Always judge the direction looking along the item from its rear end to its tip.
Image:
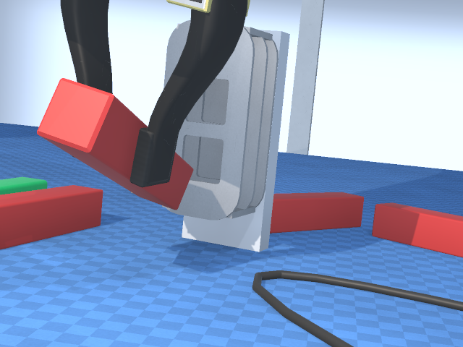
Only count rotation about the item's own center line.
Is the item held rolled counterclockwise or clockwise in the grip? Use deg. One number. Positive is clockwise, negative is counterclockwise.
-4
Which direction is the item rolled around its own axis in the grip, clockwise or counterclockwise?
Counterclockwise
